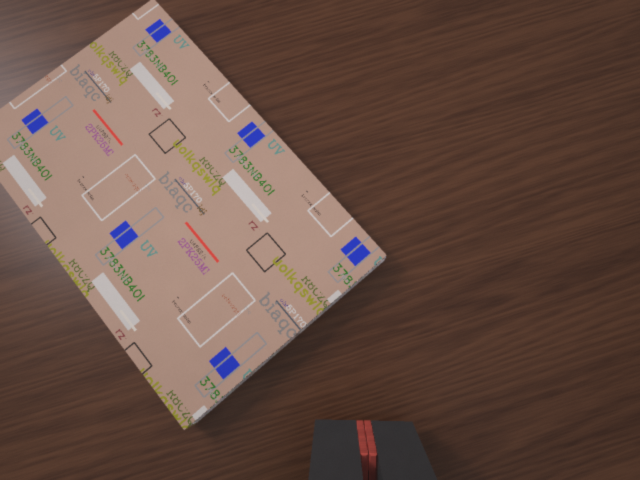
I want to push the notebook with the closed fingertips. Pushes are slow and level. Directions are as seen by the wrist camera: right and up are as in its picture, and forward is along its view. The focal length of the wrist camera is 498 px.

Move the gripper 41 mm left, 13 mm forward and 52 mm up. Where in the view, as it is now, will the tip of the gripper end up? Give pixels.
(243, 295)

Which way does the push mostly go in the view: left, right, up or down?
up

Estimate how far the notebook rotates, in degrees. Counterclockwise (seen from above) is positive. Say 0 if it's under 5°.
0

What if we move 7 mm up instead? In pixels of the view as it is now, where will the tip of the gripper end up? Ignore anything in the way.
(363, 436)
